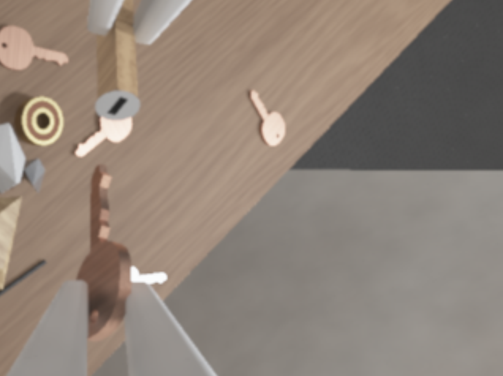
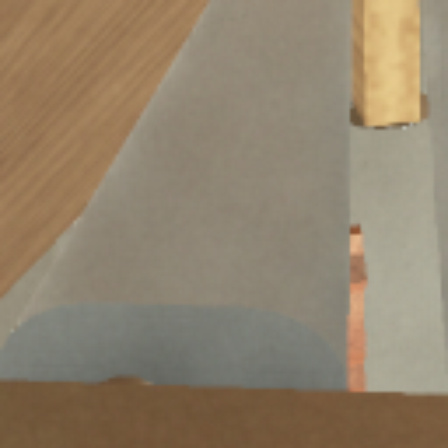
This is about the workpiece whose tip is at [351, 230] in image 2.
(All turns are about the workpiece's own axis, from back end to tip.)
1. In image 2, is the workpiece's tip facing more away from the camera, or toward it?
Toward
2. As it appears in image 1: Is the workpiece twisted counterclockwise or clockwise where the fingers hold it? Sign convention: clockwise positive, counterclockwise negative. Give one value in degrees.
28
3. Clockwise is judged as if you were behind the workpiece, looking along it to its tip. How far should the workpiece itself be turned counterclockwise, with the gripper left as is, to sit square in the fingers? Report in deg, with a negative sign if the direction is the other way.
28
